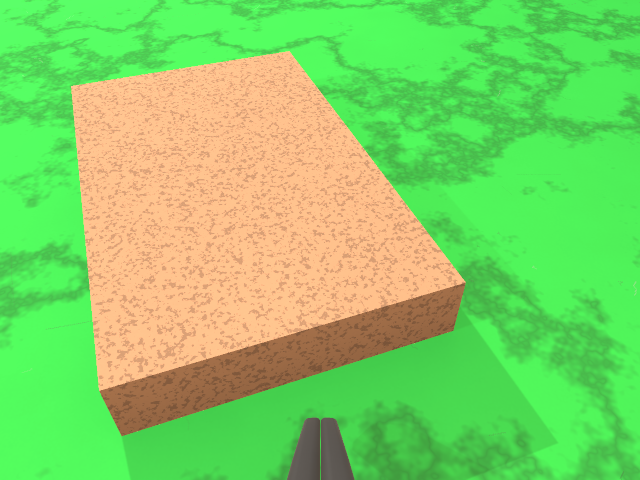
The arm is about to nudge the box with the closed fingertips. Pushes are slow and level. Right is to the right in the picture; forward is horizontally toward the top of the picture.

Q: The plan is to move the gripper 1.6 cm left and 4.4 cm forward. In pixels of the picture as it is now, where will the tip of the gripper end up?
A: (267, 292)

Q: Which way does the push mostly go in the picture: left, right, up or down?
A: up

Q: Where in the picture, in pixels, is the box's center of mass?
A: (229, 187)

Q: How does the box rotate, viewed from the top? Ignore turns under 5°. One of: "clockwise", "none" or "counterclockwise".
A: none

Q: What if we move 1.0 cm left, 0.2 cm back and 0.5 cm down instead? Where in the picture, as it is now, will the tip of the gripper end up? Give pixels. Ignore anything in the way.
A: (280, 449)

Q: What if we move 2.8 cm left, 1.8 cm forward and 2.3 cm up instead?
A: (199, 309)
